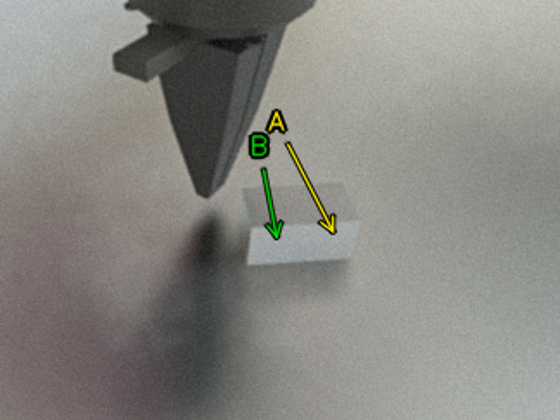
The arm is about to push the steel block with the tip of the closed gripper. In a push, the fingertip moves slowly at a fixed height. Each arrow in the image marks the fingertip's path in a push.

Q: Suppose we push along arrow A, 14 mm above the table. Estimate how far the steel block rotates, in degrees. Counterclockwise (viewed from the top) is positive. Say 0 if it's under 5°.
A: -59
